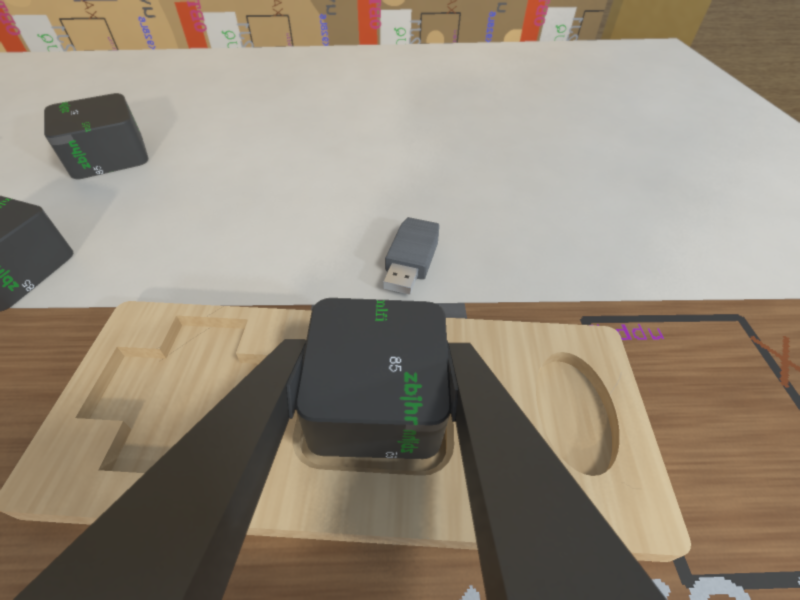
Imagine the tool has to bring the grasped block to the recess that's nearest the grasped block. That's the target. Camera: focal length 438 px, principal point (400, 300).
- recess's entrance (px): (377, 396)
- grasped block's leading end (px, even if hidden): (376, 396)
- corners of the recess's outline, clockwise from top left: (320, 336), (446, 343), (448, 470), (293, 461)
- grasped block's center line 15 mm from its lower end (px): (376, 372)
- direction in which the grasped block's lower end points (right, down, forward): [-0.04, 0.64, 0.77]
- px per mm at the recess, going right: 3.0
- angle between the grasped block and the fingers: 61°
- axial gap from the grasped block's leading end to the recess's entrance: 4.2 mm
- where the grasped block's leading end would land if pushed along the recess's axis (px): (376, 402)

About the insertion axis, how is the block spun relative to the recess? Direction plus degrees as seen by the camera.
CCW 2°

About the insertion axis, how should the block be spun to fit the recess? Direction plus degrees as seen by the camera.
CW 2°

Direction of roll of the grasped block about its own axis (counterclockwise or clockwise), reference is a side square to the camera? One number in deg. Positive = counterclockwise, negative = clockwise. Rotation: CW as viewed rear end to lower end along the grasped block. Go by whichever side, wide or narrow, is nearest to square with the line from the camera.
-3

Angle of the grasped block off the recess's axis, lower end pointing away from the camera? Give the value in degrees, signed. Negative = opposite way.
2

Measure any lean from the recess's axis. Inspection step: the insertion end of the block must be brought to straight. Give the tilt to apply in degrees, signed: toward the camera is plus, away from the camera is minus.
2°

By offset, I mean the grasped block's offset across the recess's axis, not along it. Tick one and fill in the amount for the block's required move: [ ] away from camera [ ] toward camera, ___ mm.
Away from camera, 2.2 mm

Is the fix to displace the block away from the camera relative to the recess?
Yes

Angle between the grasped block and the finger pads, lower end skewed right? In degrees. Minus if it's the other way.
-2
